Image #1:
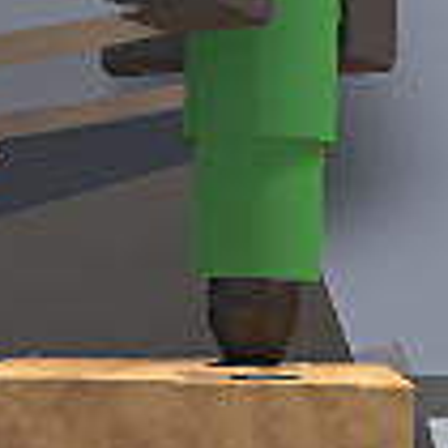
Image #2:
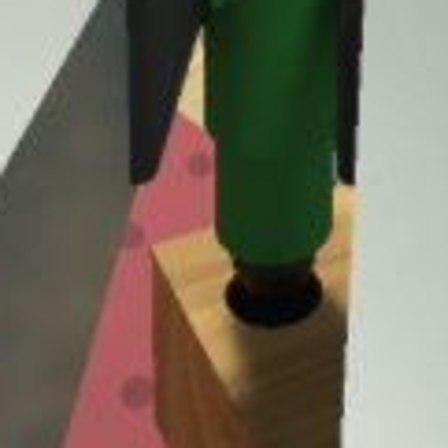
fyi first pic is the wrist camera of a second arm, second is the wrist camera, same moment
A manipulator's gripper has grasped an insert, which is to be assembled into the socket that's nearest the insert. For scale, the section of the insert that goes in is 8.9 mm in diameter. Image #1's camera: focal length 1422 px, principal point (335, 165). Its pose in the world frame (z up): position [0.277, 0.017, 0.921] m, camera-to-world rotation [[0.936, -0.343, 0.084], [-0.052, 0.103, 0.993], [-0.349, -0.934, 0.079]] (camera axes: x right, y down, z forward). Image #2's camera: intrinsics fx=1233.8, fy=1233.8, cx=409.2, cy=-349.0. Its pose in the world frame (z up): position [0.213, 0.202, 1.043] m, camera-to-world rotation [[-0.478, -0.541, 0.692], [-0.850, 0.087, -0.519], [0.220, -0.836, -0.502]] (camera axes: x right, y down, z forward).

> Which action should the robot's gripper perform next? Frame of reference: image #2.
It's lined up and straight, so slide it straight in.
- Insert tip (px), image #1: (252, 364)
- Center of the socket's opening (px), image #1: (252, 365)
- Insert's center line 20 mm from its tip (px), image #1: (258, 152)
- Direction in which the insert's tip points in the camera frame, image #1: [-0.02, 0.99, -0.10]
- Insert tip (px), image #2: (274, 291)
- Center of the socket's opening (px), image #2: (274, 292)
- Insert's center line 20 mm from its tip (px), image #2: (274, 122)
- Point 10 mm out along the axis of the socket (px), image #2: (274, 209)
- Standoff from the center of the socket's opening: 0 mm
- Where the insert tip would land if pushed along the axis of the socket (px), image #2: (274, 292)
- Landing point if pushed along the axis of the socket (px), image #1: (252, 365)
